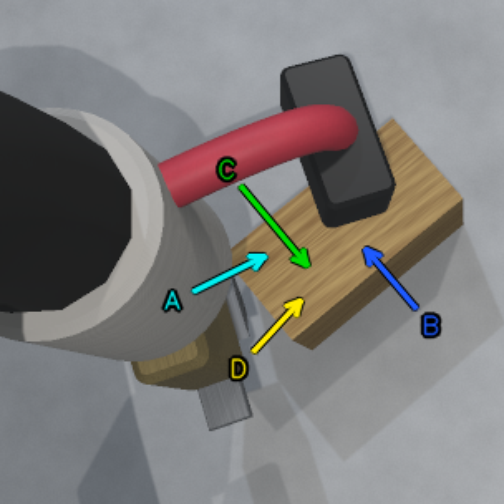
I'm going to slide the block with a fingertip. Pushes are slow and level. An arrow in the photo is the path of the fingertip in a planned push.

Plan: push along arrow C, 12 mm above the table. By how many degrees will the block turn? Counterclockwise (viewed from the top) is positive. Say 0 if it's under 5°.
35
